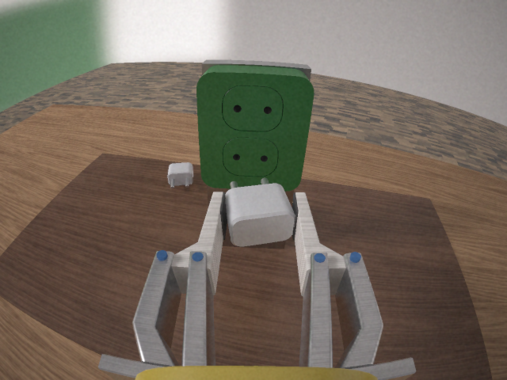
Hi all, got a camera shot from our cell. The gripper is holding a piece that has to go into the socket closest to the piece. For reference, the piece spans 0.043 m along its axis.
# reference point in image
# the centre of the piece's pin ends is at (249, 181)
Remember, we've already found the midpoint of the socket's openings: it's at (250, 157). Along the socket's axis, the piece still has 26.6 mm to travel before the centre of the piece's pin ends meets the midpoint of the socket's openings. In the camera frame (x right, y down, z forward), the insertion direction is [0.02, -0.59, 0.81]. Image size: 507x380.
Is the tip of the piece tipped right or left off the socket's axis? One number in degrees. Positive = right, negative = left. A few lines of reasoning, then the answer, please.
Tip at (249, 181)
30 mm back along its center line: (258, 214)
If it were straight, that would be at (247, 214)
The difference has a component of 11.5 px right
At about 1.9 px/mm, that's 11.5 / 1.9 = 6.1 mm
Its rear end leans asin(6.1 / 30) = 12° that way, so its tip points left
Final answer: -12
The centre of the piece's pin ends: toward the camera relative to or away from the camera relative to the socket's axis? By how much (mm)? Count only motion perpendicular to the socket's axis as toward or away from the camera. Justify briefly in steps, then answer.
Tip at (249, 181), socket at (250, 157)
Gap along the axis ≈ 26.6 mm
Pushed straight in, it lands at (250, 160)
Its miss has a component of 2.2 px away from the camera
Scale that way ≈ 1.25 px/mm
Offset = 2.2 / 1.25 = 1.8 mm
Final answer: away, 1.8 mm
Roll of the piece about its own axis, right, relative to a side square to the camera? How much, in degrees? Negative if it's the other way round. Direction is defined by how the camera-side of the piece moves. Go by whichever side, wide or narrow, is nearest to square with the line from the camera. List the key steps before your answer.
Across its tip, its midline runs from (230, 184) to (267, 179)
Square to the camera, that would run from (230, 187) to (267, 176)
So it's rolled about 13° right
Final answer: +13
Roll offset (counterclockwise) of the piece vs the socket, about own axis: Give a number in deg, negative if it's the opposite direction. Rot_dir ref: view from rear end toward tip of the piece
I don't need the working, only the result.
+3
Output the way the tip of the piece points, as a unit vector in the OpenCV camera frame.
[-0.18, -0.59, 0.79]
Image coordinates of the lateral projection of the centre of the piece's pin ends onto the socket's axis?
(248, 179)
